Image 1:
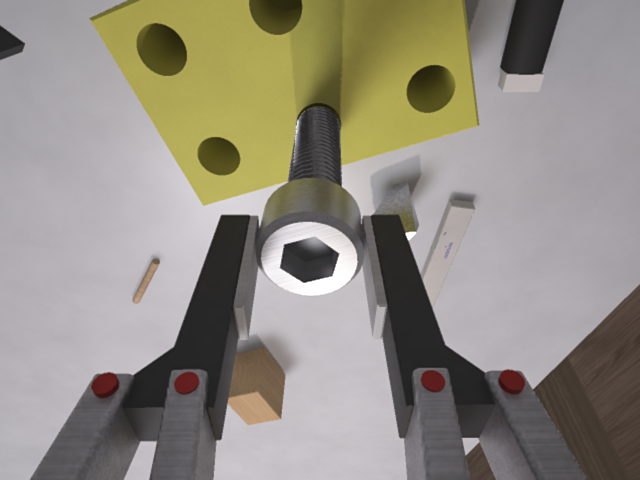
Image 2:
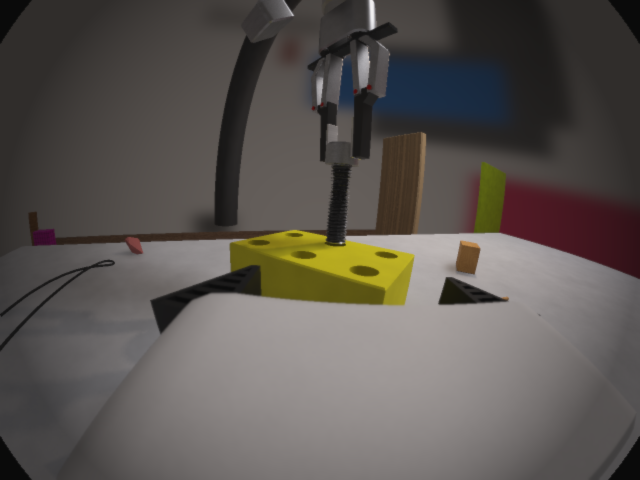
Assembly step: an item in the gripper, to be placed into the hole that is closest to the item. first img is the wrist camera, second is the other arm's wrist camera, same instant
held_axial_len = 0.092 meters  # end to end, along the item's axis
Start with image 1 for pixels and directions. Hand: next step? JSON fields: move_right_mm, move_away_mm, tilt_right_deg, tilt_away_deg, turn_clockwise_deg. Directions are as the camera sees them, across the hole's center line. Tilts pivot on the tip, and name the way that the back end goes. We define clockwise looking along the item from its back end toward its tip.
{"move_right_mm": 0.0, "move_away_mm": 0.0, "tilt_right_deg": 0, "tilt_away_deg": 0, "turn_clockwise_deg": 0}
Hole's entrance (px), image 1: (318, 125)
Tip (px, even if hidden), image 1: (318, 126)
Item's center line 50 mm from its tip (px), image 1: (314, 184)
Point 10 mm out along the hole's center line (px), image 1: (318, 134)
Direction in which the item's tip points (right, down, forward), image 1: [0.03, -0.62, 0.78]
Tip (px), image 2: (335, 241)
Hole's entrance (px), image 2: (335, 243)
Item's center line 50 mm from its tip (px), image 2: (340, 188)
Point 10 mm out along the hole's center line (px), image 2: (336, 233)
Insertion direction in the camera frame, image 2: [-0.07, 0.97, 0.23]
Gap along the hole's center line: 1.9 mm
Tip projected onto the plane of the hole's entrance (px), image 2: (335, 243)
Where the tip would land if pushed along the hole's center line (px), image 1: (318, 125)
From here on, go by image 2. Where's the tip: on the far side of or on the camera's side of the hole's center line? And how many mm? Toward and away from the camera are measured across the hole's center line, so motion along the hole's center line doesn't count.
0.0 mm
